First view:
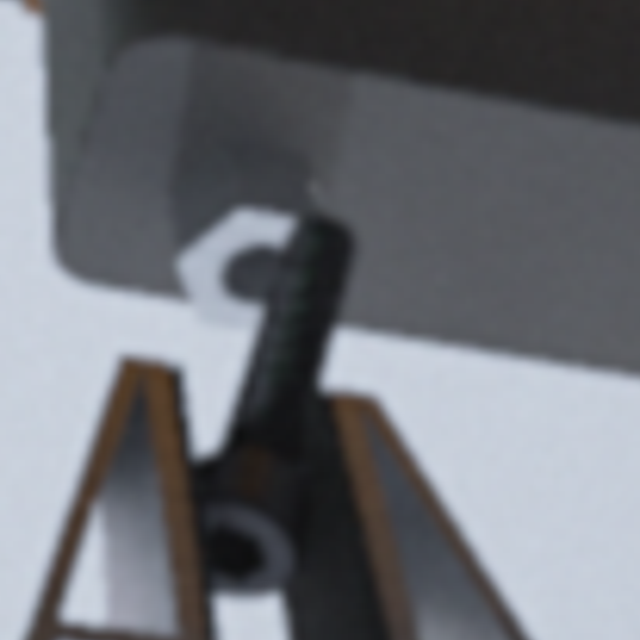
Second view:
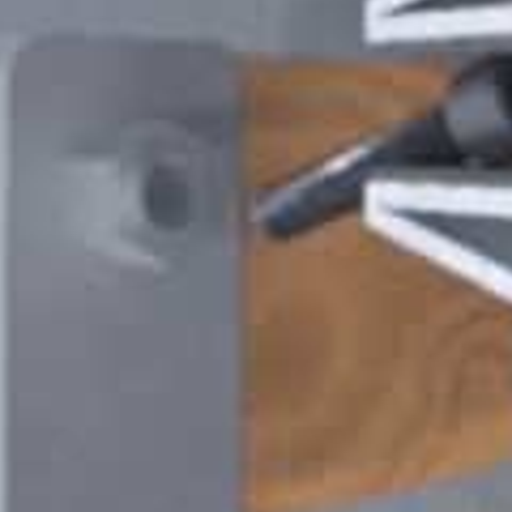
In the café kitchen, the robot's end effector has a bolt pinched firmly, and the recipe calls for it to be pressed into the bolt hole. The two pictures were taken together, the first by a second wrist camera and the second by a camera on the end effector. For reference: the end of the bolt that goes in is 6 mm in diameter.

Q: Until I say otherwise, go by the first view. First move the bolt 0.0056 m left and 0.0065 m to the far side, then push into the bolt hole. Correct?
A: No. Swing the bolt's back end 16 degrees right and 8 degrees to the far side, pivoting on its leading end. Then make that move, and slide it straight in.

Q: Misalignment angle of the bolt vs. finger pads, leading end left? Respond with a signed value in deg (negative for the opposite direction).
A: -18
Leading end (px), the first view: [322, 242]
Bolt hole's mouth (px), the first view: [259, 274]
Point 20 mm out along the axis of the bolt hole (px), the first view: [288, 437]
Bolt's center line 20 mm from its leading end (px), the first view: [278, 391]
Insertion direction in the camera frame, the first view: [-0.03, -0.61, 0.79]
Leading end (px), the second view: [275, 214]
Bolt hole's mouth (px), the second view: [173, 195]
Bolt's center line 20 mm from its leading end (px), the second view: [398, 157]
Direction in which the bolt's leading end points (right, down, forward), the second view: [-0.66, 0.33, 0.68]
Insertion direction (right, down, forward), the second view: [-0.70, 0.03, 0.72]
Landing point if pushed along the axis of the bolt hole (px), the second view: [244, 211]
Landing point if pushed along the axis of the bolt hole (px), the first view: [313, 202]
